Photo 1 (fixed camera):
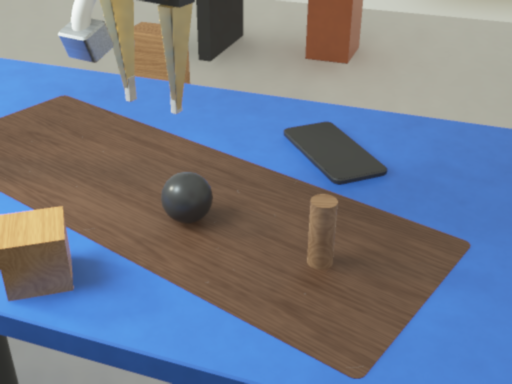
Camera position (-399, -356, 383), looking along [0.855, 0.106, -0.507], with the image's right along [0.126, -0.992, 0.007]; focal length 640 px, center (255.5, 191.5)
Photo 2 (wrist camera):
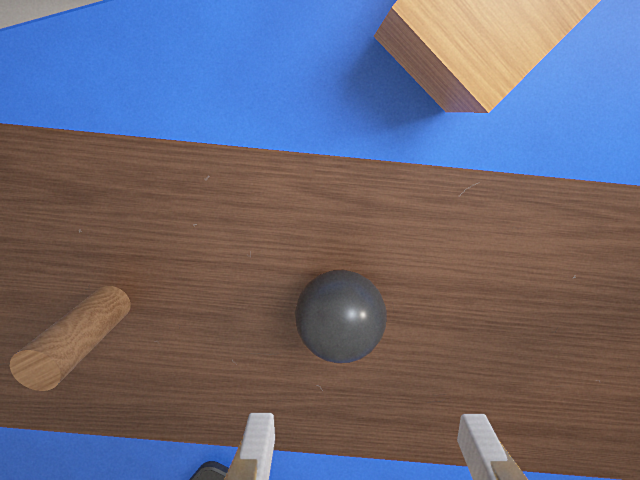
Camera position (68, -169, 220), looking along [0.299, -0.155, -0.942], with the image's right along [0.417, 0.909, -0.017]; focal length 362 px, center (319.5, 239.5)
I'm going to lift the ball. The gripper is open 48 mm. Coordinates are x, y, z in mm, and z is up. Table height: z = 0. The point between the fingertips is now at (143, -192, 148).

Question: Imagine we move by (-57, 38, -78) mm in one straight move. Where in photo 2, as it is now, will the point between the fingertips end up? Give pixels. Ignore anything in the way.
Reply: (380, 138)

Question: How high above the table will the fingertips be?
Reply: 69 mm

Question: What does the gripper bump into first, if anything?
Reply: Nothing

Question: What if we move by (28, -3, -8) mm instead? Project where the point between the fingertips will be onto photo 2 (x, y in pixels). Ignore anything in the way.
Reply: (389, 472)

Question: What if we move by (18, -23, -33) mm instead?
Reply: (318, 407)

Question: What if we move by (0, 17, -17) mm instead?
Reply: (411, 362)

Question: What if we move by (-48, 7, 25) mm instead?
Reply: (305, 326)

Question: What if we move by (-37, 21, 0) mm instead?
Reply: (392, 279)

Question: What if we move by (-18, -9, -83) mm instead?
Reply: (314, 260)
